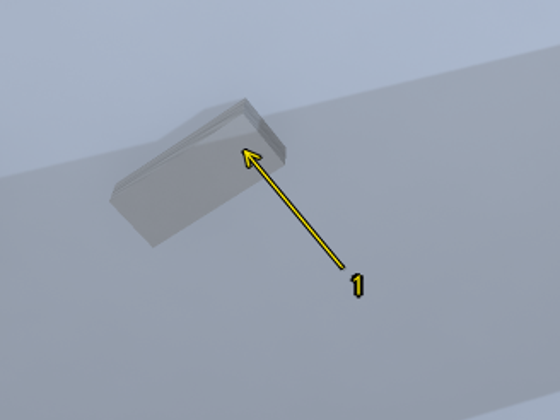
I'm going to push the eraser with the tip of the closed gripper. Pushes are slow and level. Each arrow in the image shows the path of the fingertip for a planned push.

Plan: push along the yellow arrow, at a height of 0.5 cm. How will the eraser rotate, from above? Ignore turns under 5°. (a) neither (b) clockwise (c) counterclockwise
c
